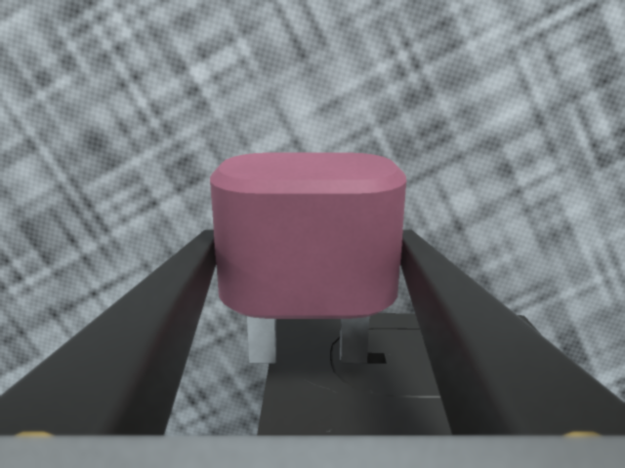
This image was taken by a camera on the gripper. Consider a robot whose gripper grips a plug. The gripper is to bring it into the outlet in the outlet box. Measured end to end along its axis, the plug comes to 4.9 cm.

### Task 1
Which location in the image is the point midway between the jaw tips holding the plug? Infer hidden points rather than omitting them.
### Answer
x=308, y=238
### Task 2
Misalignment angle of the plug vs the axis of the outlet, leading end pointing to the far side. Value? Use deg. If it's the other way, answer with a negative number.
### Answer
7
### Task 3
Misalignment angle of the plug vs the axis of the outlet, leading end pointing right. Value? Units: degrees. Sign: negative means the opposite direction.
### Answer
0
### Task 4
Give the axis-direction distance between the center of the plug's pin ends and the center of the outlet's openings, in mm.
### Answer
1.6
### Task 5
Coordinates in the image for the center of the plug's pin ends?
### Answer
x=308, y=359
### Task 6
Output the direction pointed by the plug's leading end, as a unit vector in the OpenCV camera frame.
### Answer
[0.00, 0.92, 0.39]
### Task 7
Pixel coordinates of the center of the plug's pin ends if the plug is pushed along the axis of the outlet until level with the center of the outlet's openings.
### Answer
x=308, y=365
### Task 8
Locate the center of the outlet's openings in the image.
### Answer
x=413, y=358
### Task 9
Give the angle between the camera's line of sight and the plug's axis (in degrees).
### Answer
53
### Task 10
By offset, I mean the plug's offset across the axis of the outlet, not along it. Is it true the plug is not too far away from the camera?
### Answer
Yes
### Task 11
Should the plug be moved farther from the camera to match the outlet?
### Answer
Yes
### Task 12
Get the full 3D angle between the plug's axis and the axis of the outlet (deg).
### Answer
7
